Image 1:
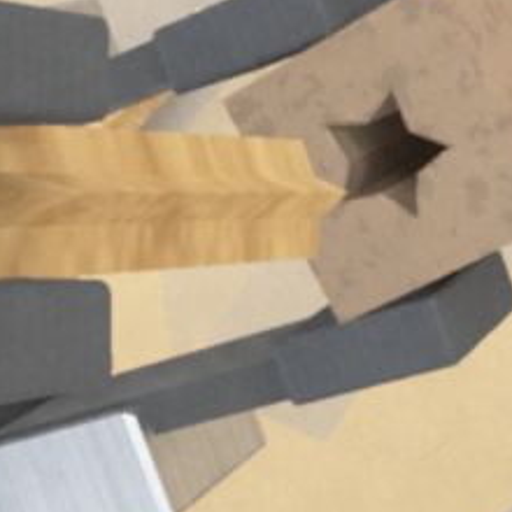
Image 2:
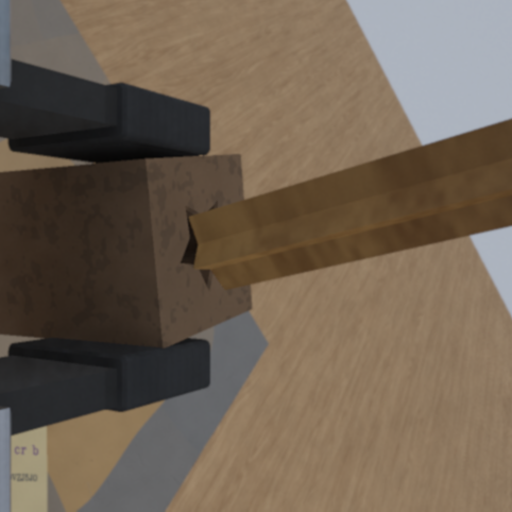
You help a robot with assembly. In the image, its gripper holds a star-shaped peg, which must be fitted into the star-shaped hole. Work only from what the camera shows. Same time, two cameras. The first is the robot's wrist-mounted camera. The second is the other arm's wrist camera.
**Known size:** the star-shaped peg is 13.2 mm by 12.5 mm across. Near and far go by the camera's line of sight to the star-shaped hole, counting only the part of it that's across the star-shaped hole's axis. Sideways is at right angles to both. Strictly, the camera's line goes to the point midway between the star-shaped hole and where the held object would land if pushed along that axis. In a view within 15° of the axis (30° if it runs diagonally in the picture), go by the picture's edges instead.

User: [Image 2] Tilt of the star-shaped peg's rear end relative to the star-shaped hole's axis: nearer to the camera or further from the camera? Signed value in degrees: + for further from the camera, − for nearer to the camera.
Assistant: -2

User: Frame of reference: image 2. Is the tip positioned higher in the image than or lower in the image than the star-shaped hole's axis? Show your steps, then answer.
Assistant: Tip at (211, 248), star-shaped hole at (205, 242)
Gap along the axis ≈ 7.0 mm
Pushed straight in, it lands at (174, 248)
Its miss has a component of 5.4 px toward the bottom of the picture
Scale that way ≈ 5.97 px/mm
Offset = 5.4 / 5.97 = 0.9 mm
So: Lower

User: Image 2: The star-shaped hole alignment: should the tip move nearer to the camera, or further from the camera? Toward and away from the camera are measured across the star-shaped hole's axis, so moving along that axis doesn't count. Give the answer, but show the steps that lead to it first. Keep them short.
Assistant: Image 2: tip at (211, 248), star-shaped hole at (205, 242)
Image 1: tip at (294, 201), star-shaped hole at (383, 157)
Let g be the gap along the axis, d the offset away from image 2's camera, and s the offset downward in image 2
s ≈ 0.9 mm
In image 2 it looks 0.9 mm out along the axis: 0.83 g + 0.55 d = 0.9
In image 1 it looks 11.0 mm out along the axis: 0.36 g - 0.92 d + 0.12 s = 11.0
Solving: g = 7.1 mm, d = -9.1 mm
So: Further

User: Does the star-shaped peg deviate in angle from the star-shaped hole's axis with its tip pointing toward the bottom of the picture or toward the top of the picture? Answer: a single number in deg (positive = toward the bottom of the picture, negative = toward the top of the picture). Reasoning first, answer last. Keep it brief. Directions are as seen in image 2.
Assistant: Tip at (211, 248)
30 mm back along its center line: (390, 200)
If it were straight, that would be at (398, 247)
The difference has a component of 46.8 px toward the top of the picture
At about 7.47 px/mm, that's 46.8 / 7.47 = 6.3 mm
Its rear end leans asin(6.3 / 30) = 12° that way, so its tip points toward the bottom of the picture
So: 12

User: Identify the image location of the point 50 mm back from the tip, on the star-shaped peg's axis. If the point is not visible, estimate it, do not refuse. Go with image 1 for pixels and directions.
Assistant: (12, 205)

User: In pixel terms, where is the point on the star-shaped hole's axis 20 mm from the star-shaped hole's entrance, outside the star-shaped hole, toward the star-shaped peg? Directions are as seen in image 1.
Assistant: (318, 191)

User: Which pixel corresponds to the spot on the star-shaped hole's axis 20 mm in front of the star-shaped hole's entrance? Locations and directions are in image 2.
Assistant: (310, 241)

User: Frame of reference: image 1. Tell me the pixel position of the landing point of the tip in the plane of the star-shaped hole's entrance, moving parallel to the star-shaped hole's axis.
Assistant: (317, 189)
